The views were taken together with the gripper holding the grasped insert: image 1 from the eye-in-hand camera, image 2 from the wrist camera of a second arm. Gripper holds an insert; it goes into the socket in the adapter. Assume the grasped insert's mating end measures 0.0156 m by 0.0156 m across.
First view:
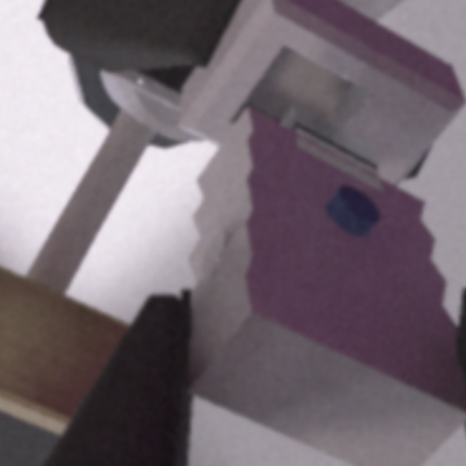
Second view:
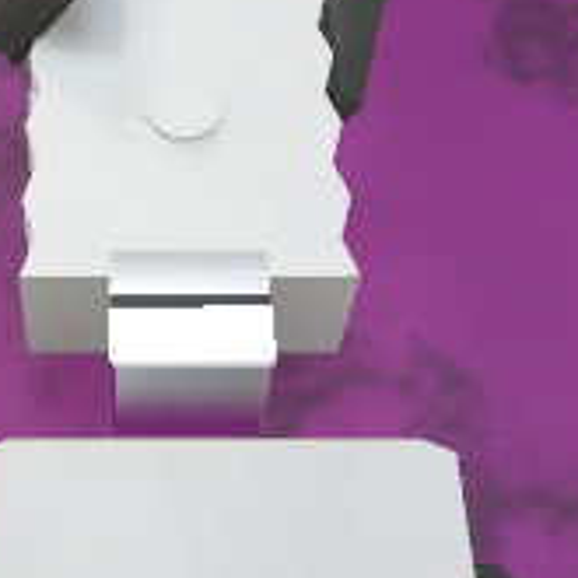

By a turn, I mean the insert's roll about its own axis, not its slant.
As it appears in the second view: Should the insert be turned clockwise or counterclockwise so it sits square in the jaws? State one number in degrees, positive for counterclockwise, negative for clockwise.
-32

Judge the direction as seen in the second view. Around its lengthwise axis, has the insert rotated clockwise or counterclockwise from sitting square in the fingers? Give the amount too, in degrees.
32 deg counterclockwise

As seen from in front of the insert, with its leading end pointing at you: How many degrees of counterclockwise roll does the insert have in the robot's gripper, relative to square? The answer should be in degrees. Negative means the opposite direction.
+32

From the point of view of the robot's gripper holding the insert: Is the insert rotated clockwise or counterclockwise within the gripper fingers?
clockwise
